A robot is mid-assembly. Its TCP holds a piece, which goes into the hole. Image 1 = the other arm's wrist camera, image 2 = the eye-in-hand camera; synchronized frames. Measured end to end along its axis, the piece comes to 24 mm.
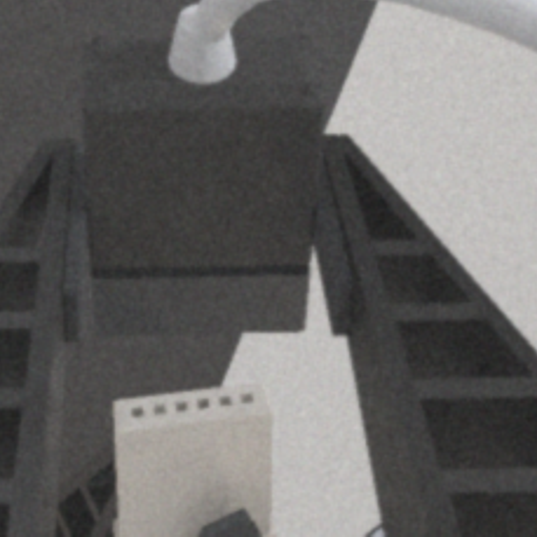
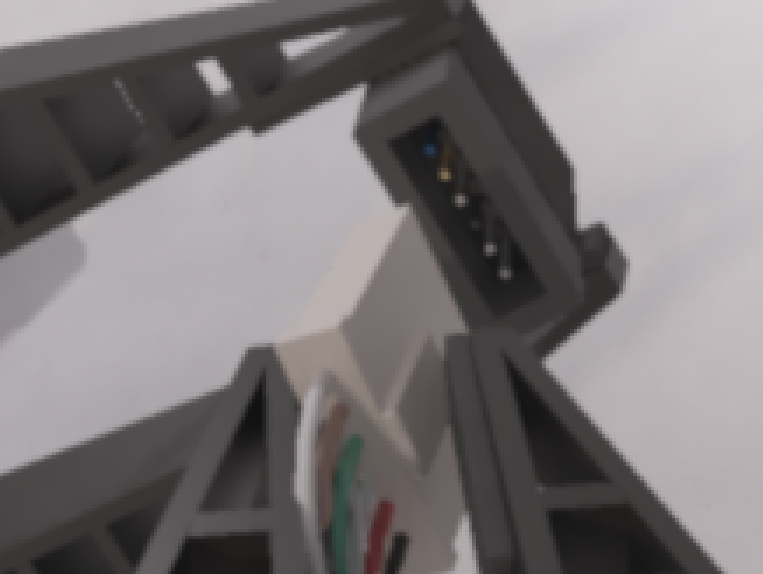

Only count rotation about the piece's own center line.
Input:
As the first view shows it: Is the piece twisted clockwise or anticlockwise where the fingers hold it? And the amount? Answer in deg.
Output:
clockwise, 22 degrees
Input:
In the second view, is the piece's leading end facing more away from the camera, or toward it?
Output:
away
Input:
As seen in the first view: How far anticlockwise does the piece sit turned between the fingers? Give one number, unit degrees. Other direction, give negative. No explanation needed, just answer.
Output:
-22
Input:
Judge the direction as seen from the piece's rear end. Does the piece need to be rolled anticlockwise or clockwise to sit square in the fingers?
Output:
clockwise
